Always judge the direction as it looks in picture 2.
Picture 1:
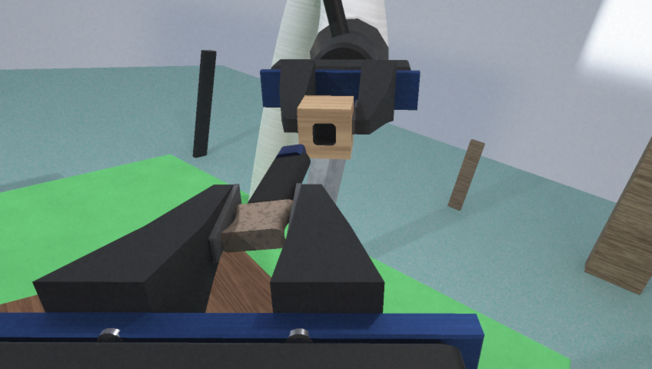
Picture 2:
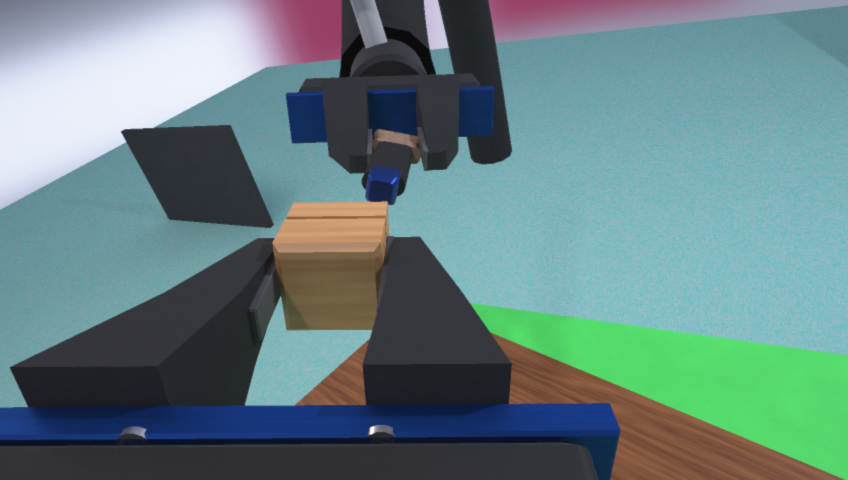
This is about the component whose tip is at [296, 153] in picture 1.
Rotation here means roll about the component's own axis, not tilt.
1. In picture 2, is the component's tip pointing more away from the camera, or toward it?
toward
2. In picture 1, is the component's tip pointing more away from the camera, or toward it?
away
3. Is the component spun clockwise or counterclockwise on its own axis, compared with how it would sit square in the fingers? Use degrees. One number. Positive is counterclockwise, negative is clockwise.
-11.0
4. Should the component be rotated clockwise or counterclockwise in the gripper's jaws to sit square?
counterclockwise
